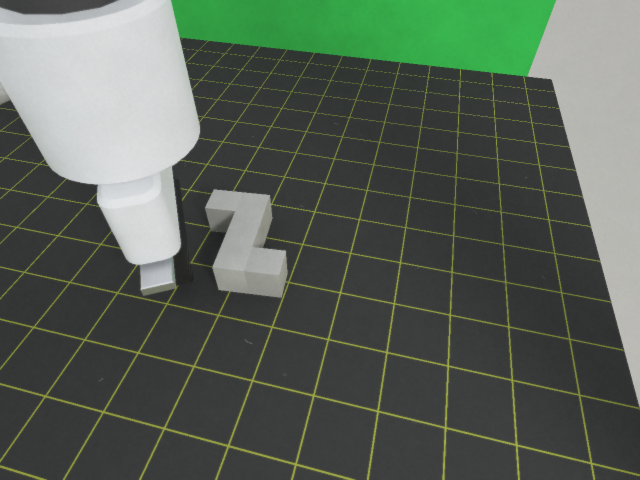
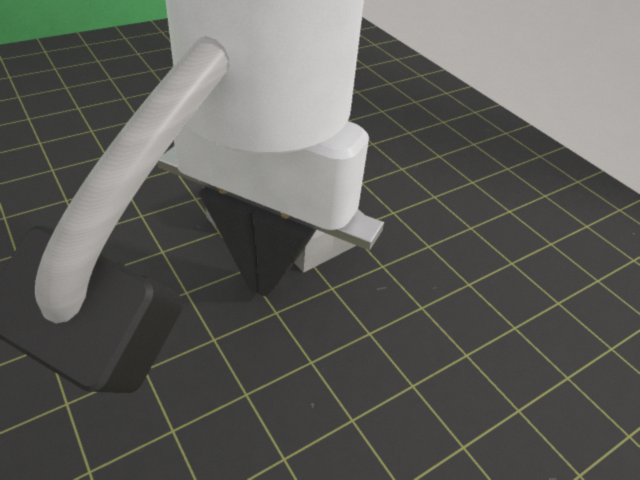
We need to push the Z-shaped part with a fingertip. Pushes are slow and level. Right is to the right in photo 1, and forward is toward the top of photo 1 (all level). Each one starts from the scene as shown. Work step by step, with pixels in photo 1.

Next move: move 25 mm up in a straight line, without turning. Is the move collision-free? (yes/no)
Path of the gripper's tip: [180, 279] to [171, 256]
Height above the table: 5 mm to 30 mm
Nothing is in the way.
Answer: yes

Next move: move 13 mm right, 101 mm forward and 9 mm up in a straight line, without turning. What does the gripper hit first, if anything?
Path of the gripper's tip: [180, 279] to [220, 176]
Height above the table: 5 mm to 14 mm
After 39 mm, a finger hits the Z-shaped part at [205, 207].
Answer: The Z-shaped part

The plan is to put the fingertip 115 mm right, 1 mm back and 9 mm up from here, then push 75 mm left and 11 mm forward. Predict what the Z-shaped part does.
Center of mass: [245, 240]
Path: [347, 272] to [237, 259]
Looking along the push, its line passes 21 mm left of the center of mass.
Pushing on the left turns it clockwise.
Answer: It slides, and turns clockwise by about 35° (seen from above).
